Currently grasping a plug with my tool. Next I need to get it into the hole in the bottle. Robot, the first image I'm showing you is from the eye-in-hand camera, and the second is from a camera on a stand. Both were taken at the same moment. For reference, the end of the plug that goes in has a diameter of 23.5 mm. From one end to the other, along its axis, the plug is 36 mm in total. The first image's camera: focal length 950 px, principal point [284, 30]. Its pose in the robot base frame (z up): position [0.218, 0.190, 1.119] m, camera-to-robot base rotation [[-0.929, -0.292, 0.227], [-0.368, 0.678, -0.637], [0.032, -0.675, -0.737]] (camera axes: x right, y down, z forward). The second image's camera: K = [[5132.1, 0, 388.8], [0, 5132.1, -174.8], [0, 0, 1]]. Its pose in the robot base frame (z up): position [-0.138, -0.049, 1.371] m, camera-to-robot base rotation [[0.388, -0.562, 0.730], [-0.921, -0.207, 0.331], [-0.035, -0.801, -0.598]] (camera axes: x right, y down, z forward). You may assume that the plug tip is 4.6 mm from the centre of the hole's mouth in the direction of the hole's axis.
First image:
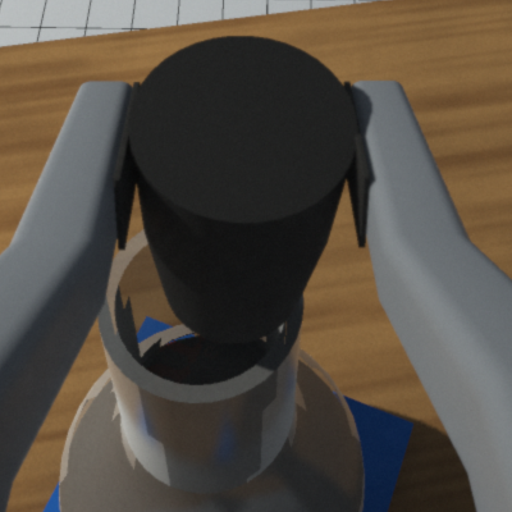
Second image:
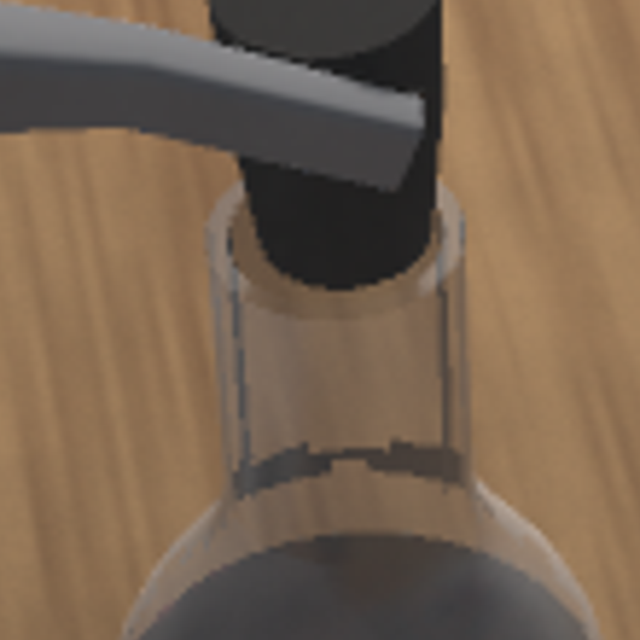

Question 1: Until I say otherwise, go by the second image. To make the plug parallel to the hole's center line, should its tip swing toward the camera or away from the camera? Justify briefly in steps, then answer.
If it were straight, the plug would be seen about 49° from end-on
It's seen about 47° from end-on
Its top leans 49 - 47 = 2° toward the camera, so its tip points away from the camera
Answer: toward
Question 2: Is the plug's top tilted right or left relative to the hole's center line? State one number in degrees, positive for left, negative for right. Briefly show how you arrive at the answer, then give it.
Tip at [345, 228]
30 mm back along its center line: [327, 22]
If it were straight, that would be at [333, 14]
The difference has a component of 6.6 px left
At about 9.47 px/mm, that's 6.6 / 9.47 = 0.7 mm
Its top leans asin(0.7 / 30) = 1° that way, so its tip points right
Answer: 1
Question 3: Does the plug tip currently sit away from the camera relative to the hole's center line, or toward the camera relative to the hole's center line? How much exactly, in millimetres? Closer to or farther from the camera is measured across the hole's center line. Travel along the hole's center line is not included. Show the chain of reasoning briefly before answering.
The second image: tip at [345, 228], hole at [335, 233]
The first image: tip at [233, 275], hole at [201, 300]
Let g be the gap along the axis, d the offset away from the second image's camera, and s the offset to the right in the second image
s ≈ 1.1 mm
In the second image it looks 0.5 mm out along the axis: 0.75 g + 0.66 d = 0.5
In the first image it looks 4.6 mm across the axis (right is positive): -1.0 d + 0.06 s = 4.6
Solving: g = 4.7 mm, d = -4.5 mm
Answer: toward, 4.5 mm
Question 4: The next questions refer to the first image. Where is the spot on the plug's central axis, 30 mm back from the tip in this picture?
[241, 152]
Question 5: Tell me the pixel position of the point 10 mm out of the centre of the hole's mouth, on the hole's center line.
[198, 264]
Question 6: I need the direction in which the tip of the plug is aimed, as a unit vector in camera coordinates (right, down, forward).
[-0.07, 0.66, 0.75]
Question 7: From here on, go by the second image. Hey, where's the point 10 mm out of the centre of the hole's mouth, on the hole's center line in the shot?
[331, 164]
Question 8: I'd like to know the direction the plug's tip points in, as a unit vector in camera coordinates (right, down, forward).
[0.06, 0.78, 0.63]
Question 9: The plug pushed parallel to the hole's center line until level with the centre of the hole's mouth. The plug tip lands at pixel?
[346, 260]
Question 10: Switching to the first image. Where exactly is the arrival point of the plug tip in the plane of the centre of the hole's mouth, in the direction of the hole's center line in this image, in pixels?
[233, 291]
